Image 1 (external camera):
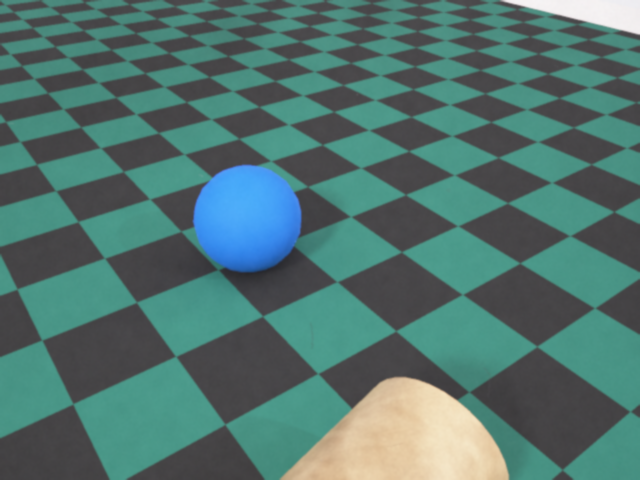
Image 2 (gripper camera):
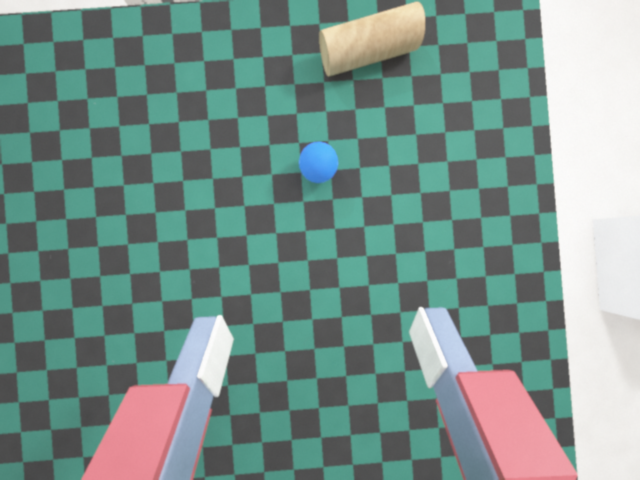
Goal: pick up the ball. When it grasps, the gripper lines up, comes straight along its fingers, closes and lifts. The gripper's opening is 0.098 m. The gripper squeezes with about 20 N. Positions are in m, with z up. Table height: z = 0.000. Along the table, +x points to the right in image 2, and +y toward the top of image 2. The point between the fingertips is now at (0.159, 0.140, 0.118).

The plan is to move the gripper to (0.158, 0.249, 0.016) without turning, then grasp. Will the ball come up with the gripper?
Yes

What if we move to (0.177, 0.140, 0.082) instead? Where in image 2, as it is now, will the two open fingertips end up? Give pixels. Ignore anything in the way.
(274, 307) and (417, 302)

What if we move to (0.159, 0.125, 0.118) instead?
(228, 355) and (413, 348)

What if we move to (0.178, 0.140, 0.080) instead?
(276, 307) and (418, 301)

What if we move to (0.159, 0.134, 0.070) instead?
(252, 310) and (386, 305)
